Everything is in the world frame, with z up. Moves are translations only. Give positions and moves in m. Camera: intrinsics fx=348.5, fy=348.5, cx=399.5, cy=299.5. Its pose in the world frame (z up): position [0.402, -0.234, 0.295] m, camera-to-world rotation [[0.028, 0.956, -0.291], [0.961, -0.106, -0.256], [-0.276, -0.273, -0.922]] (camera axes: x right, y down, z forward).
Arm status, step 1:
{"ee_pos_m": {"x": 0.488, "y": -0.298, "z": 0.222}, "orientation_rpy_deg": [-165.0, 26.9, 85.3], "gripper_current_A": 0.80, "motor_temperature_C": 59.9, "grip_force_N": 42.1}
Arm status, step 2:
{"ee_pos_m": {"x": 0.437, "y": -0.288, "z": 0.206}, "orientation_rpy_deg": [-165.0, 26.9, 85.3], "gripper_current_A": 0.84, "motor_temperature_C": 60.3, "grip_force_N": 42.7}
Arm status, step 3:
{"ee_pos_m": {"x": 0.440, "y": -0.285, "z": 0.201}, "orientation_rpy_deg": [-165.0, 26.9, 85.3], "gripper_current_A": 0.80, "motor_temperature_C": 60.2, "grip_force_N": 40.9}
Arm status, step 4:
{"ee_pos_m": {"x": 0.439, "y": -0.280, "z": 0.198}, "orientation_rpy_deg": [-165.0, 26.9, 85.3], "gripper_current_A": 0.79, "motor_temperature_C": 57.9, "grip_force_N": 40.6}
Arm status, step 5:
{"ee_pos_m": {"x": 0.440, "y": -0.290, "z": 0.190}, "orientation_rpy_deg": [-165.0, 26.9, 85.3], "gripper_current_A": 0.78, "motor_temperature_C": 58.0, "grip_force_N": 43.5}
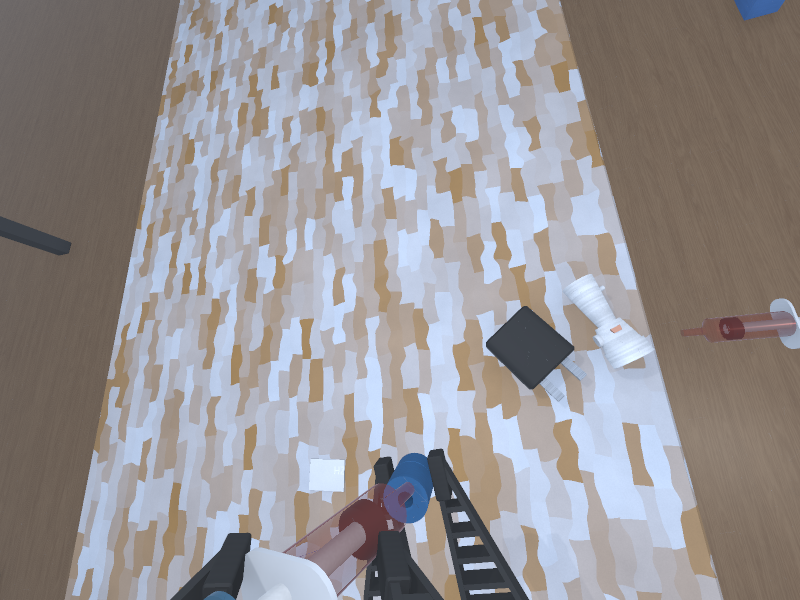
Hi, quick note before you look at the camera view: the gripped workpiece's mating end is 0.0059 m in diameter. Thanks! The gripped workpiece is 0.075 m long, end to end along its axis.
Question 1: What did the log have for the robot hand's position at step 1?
{"x": 0.488, "y": -0.298, "z": 0.222}
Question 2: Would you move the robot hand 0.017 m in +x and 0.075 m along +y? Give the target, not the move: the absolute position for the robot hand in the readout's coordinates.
{"x": 0.457, "y": -0.215, "z": 0.190}
